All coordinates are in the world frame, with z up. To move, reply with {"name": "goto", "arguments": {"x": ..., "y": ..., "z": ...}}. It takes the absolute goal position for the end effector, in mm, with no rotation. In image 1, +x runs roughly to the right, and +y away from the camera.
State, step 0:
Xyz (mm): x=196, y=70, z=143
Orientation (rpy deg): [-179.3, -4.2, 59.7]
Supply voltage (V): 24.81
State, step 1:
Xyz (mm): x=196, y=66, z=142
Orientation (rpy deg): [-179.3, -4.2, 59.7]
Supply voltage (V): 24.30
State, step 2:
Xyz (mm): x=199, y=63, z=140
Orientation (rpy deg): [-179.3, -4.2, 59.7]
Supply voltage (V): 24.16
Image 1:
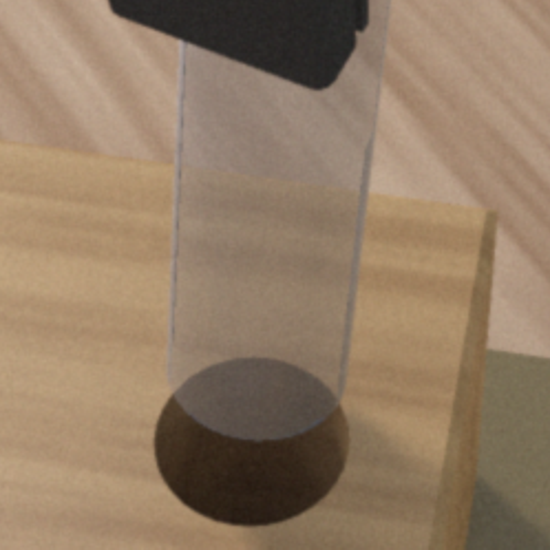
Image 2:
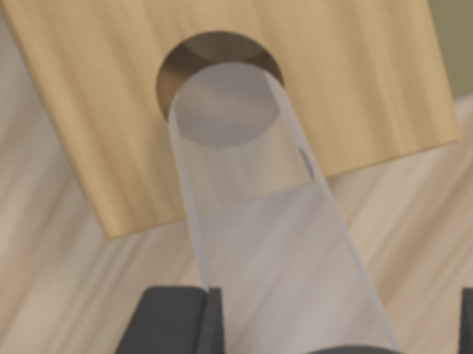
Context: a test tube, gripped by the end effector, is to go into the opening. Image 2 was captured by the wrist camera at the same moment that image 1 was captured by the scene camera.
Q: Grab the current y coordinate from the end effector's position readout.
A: 63
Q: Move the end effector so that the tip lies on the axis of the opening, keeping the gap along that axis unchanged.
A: {"name": "goto", "arguments": {"x": 198, "y": 62, "z": 140}}
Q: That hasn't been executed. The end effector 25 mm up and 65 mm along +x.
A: {"name": "goto", "arguments": {"x": 264, "y": 63, "z": 165}}
